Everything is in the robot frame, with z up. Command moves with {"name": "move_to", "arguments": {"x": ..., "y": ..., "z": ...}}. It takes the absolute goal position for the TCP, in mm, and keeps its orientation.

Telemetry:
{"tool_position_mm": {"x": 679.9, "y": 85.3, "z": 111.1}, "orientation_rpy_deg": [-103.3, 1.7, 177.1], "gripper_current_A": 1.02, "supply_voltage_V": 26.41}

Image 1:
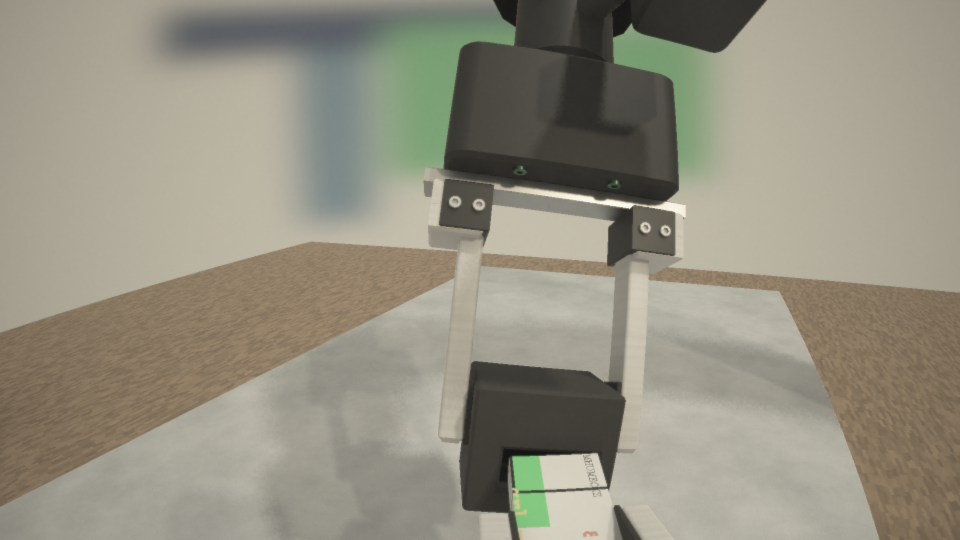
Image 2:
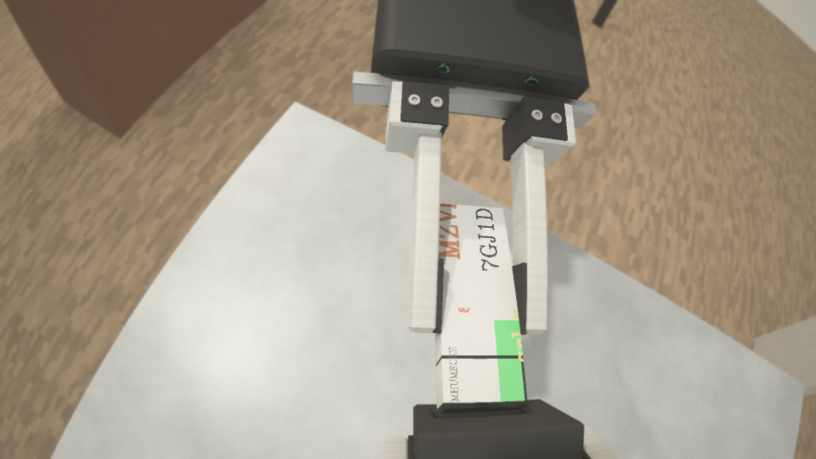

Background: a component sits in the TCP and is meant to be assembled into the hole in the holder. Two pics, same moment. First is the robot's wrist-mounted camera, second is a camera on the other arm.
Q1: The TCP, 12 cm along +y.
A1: {"name": "move_to", "arguments": {"x": 679.9, "y": 205.3, "z": 111.1}}
